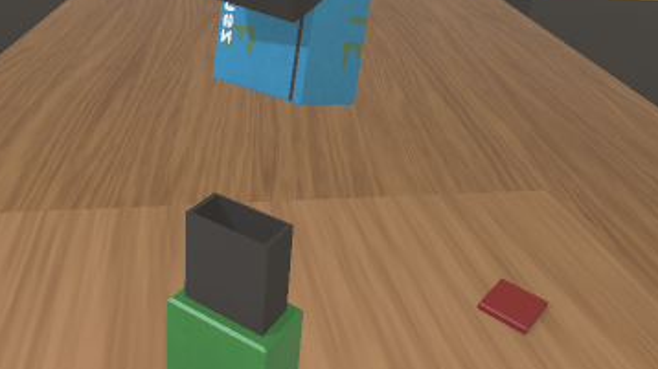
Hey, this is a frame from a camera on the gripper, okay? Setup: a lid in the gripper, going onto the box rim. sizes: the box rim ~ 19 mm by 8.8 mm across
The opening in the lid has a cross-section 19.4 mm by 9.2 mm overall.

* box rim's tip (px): (239, 218)
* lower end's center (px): (280, 91)
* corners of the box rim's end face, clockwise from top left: (185, 211), (214, 192), (293, 225), (267, 248)
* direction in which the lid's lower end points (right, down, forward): [-0.14, 0.99, 0.09]
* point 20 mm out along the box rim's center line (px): (243, 123)
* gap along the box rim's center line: 31.1 mm
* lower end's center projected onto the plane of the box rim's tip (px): (269, 254)
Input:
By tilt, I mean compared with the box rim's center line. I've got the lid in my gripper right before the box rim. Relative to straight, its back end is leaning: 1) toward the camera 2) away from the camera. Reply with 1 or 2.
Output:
2
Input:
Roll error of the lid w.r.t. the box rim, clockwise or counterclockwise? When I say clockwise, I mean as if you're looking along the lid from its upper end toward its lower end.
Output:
clockwise
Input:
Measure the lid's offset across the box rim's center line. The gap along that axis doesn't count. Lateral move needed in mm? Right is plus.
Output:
-5.9 mm
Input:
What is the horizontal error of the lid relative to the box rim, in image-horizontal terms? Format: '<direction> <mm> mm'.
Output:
right 5.9 mm
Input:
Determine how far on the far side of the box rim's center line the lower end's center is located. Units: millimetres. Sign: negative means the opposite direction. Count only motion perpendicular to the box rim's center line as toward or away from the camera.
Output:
-10.7
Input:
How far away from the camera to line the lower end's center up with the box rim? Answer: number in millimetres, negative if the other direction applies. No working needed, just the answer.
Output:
10.7
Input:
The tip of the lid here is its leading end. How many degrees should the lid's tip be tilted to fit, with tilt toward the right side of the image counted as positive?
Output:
4.6°
